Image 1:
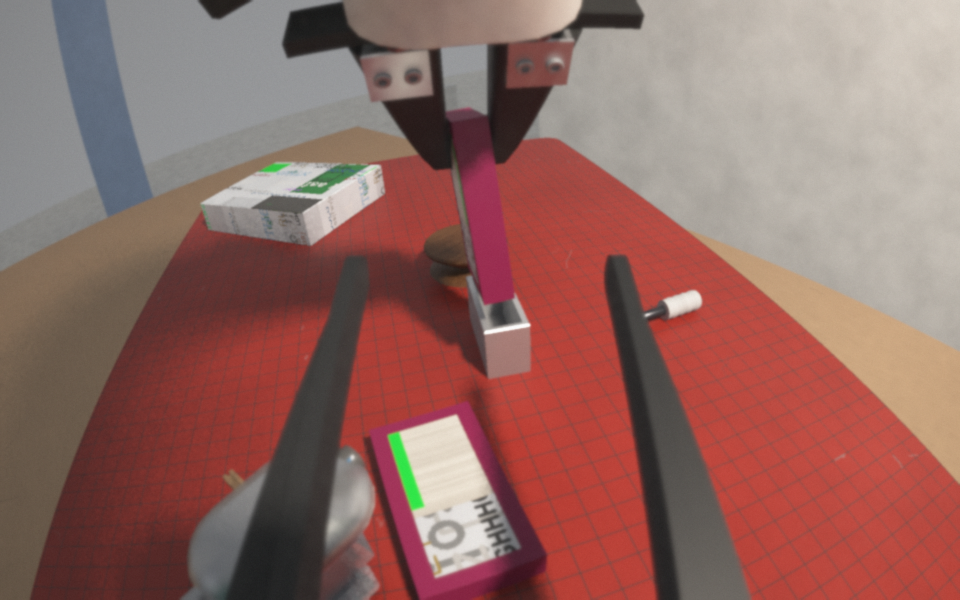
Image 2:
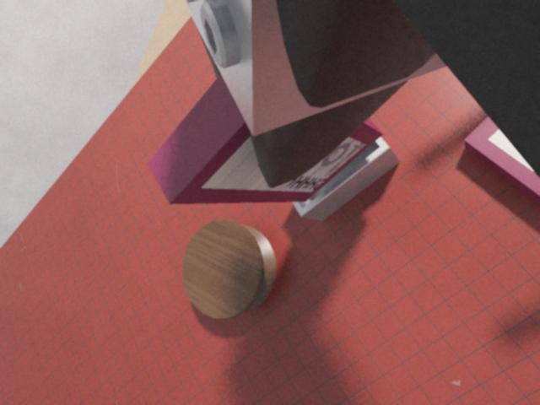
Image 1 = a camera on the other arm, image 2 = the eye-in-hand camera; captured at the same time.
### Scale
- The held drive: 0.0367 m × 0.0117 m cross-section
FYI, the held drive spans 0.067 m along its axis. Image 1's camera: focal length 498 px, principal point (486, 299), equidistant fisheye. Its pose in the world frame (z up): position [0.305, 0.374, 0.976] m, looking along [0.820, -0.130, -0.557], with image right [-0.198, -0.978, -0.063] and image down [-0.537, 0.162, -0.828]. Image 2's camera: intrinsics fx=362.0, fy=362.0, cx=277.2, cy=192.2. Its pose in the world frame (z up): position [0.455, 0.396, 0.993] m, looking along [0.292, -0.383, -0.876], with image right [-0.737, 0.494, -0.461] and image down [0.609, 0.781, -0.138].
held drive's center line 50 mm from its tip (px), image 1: (468, 158)

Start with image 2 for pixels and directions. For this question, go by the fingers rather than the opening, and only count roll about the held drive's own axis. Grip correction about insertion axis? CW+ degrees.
+5°

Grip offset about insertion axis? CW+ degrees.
-5°
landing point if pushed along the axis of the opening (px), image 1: (491, 305)
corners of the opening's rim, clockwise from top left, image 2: (285, 183), (359, 121), (380, 146), (302, 208)

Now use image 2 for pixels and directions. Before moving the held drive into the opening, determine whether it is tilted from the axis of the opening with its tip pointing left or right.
right
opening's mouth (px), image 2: (330, 166)
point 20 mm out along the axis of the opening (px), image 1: (492, 256)
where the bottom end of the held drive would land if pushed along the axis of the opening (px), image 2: (342, 164)
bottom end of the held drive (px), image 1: (489, 281)

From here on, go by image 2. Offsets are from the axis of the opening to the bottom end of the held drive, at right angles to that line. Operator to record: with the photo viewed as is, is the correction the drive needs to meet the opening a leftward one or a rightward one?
Leftward

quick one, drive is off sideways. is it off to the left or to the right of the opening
to the right

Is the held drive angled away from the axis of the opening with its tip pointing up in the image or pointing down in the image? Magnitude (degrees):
up, 7°

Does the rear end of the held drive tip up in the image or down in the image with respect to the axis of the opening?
down
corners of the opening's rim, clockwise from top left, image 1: (472, 278), (500, 273), (522, 322), (489, 328)
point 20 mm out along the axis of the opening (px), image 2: (310, 154)

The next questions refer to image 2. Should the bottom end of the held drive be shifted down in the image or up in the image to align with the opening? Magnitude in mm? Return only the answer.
down, 0.2 mm

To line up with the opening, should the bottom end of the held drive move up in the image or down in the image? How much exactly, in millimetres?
down, 0.2 mm
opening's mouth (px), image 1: (495, 298)
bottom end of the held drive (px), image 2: (332, 157)
